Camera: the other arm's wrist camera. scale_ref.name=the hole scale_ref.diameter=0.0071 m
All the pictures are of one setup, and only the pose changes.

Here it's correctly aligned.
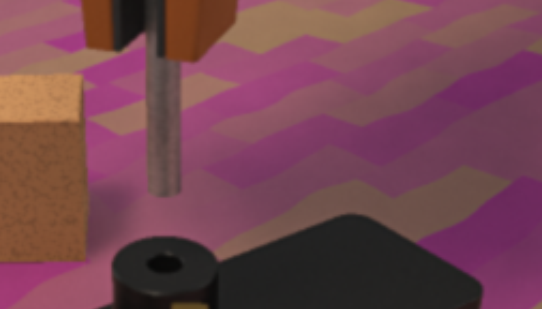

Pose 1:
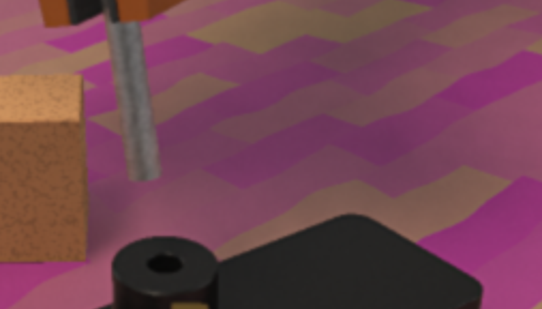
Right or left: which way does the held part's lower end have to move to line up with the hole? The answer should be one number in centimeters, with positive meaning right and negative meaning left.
0.36

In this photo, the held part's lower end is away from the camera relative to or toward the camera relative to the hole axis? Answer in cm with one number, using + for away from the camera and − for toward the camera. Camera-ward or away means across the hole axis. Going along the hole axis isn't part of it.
-0.04

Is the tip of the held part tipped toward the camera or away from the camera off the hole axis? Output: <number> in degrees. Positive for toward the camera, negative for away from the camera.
10
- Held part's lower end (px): x=145, y=175
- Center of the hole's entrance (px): x=164, y=262
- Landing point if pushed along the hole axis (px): x=146, y=264
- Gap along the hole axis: 1.99 cm

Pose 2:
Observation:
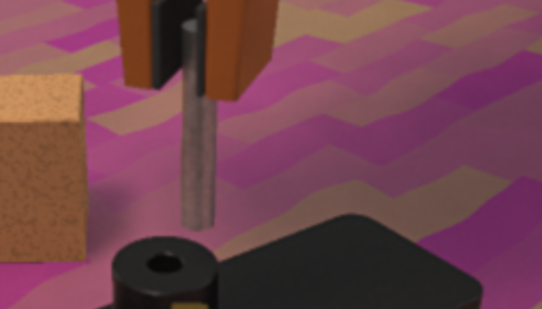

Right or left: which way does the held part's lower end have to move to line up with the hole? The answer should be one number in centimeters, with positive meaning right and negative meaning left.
-0.64

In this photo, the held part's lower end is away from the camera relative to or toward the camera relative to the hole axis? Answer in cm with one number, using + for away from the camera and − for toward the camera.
-0.08

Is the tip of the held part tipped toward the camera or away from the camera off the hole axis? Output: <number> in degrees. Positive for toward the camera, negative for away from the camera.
0
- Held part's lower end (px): x=197, y=222
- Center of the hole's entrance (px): x=164, y=262
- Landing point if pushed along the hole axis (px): x=197, y=265
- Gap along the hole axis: 0.99 cm

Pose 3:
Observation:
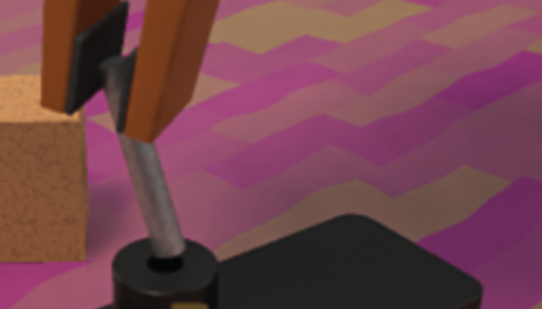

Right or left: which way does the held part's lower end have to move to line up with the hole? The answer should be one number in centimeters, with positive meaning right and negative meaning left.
-0.10

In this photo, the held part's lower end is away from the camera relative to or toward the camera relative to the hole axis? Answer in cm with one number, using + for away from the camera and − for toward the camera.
0.21

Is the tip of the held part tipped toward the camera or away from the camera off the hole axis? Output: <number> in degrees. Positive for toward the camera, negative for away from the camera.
7
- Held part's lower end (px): x=170, y=249
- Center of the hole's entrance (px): x=164, y=262
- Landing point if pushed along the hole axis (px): x=170, y=257
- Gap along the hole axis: 0.18 cm

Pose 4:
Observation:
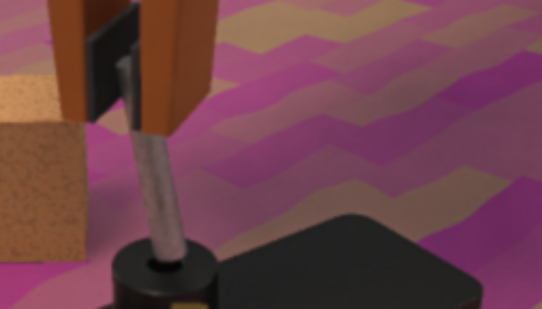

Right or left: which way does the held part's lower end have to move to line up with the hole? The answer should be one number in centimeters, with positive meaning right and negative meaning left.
-0.12

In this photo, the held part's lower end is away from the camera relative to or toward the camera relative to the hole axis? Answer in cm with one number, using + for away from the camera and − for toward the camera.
-0.13

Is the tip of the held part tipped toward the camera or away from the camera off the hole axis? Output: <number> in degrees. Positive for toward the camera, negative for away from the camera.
3
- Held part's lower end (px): x=170, y=252
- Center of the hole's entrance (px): x=164, y=262
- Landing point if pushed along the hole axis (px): x=171, y=266
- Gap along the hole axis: 0.33 cm

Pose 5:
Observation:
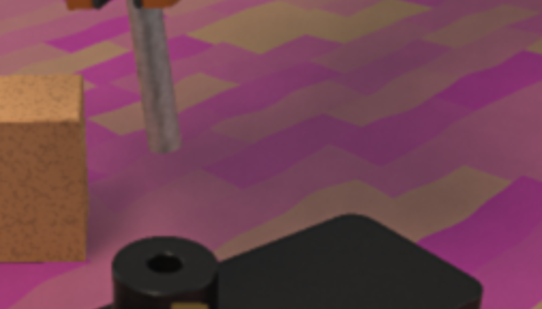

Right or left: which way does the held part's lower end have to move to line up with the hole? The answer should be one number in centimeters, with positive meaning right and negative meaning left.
-0.02

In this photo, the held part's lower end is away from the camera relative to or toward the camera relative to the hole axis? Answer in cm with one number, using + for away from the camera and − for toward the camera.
0.71

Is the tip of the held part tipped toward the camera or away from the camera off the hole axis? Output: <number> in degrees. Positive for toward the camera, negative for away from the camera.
3
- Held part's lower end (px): x=165, y=146
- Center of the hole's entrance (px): x=164, y=262
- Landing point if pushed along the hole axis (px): x=165, y=243
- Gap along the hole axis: 2.24 cm

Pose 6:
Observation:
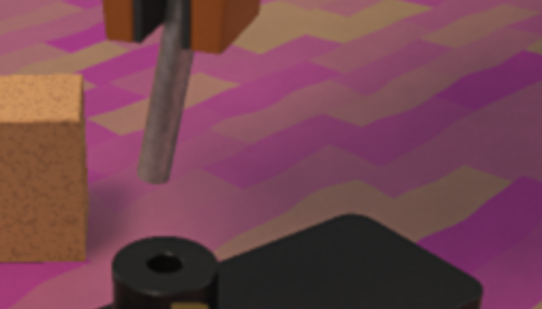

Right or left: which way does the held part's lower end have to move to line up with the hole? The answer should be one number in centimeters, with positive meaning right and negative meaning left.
0.21

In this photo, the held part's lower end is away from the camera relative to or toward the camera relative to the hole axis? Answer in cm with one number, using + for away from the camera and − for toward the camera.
0.27

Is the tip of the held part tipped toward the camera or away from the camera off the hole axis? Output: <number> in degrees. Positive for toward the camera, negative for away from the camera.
-3
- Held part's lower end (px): x=153, y=175
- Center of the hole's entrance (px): x=164, y=262
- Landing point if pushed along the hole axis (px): x=154, y=255
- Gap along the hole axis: 1.83 cm

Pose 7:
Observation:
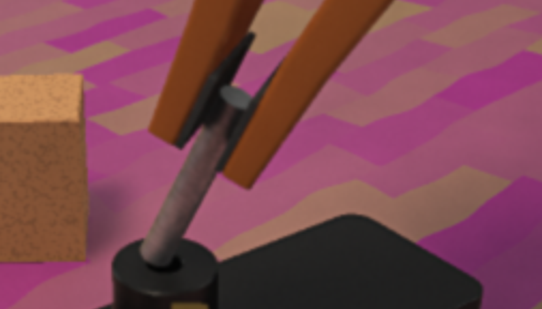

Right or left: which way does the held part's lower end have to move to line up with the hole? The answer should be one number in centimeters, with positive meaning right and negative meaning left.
0.18

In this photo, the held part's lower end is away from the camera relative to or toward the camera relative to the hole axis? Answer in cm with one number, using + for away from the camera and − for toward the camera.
0.10

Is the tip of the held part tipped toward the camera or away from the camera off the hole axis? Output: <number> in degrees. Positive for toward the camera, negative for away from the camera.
-10
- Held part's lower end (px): x=155, y=254
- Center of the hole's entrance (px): x=164, y=262
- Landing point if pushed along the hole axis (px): x=155, y=260
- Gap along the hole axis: 0.14 cm
